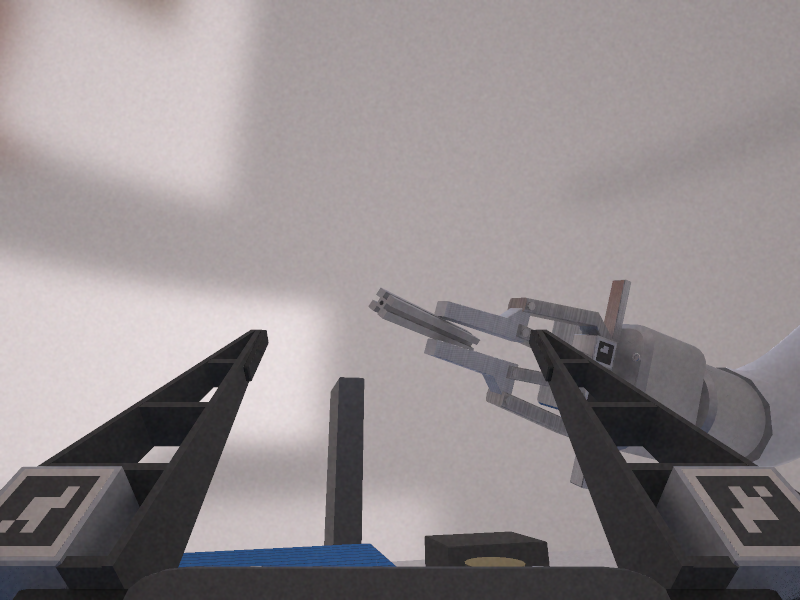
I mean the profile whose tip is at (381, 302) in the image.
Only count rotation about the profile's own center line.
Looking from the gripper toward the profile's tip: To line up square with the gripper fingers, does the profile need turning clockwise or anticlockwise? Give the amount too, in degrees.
Clockwise, 22.3 degrees
